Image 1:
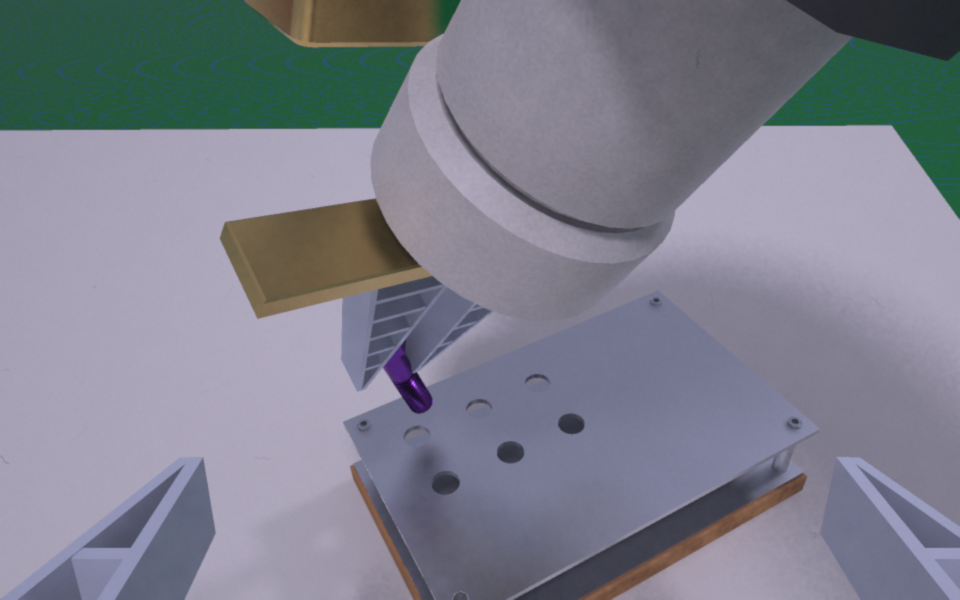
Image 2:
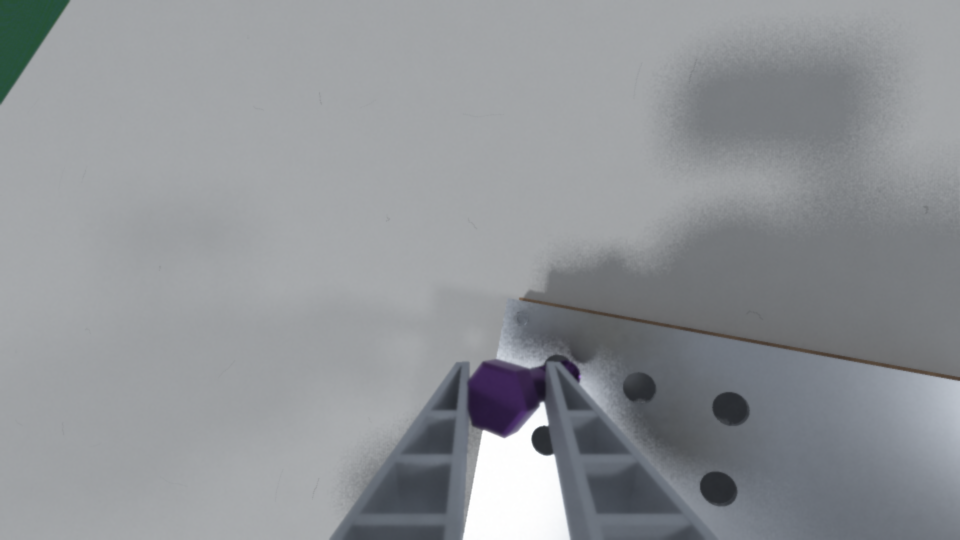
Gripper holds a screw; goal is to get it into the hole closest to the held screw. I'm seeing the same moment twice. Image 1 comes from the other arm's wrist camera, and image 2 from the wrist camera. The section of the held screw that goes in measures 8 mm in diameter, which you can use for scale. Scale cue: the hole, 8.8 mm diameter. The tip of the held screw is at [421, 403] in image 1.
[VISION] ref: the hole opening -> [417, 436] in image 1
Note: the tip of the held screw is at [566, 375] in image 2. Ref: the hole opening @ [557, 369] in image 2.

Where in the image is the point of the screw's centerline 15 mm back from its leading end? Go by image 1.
[405, 378]
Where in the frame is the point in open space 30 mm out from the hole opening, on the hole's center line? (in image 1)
[406, 371]
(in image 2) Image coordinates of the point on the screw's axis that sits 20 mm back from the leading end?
[533, 386]
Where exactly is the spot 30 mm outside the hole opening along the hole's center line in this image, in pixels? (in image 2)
[544, 386]
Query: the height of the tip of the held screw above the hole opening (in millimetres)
12.9
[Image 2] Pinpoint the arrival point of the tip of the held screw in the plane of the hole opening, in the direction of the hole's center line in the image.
[570, 369]
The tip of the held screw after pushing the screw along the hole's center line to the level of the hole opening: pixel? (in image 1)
[425, 429]
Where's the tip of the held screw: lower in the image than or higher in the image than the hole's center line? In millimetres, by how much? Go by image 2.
0.3 mm higher
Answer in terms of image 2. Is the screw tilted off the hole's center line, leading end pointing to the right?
yes
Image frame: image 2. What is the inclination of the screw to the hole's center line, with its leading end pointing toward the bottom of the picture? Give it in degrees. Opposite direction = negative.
0
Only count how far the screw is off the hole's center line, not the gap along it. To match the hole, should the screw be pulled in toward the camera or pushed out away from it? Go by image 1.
Pulled in
